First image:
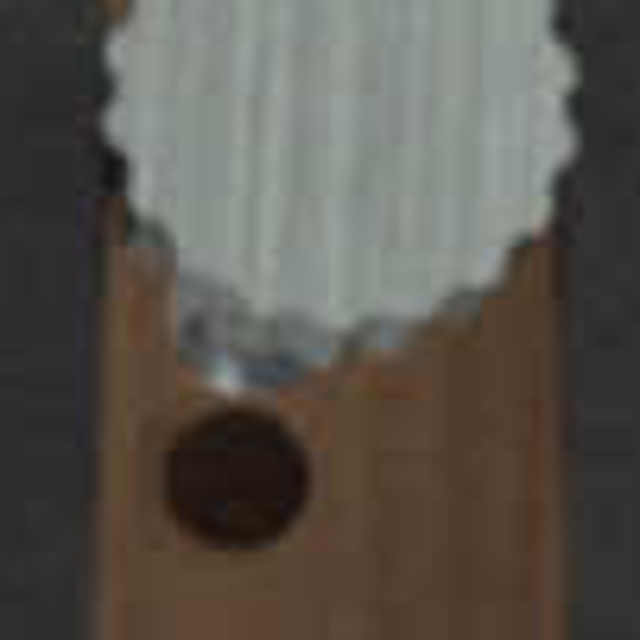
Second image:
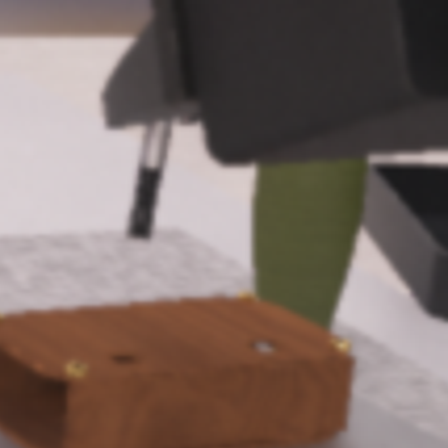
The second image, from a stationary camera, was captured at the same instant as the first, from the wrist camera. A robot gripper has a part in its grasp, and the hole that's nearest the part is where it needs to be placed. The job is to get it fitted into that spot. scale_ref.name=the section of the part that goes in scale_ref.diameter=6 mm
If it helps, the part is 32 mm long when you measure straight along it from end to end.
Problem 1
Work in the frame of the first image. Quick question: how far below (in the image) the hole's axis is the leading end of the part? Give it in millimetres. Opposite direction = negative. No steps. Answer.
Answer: -0.8

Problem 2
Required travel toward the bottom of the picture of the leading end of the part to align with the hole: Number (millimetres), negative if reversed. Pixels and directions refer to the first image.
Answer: 0.8

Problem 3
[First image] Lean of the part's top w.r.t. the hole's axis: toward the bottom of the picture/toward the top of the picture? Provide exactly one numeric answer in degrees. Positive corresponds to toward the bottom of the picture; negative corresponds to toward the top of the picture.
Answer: 0

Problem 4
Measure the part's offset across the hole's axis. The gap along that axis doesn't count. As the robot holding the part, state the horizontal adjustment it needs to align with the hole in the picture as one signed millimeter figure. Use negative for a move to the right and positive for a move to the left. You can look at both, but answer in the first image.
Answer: +1.1 mm

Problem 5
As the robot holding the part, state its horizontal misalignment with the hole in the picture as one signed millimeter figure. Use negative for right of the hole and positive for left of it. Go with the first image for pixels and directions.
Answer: -1.1 mm
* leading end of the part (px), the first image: (248, 323)
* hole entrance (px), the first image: (235, 475)
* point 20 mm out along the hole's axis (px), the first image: (224, 380)
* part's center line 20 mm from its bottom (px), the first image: (301, 195)
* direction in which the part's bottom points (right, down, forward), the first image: [-0.11, 0.23, 0.97]
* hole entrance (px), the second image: (125, 356)
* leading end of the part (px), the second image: (138, 237)
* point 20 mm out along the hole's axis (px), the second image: (133, 267)
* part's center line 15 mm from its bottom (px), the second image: (150, 169)
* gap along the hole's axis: 26.4 mm
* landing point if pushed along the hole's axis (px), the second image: (127, 355)
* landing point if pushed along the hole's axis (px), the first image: (259, 456)

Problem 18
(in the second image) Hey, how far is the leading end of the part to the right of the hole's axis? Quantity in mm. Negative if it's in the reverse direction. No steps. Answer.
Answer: 0.4
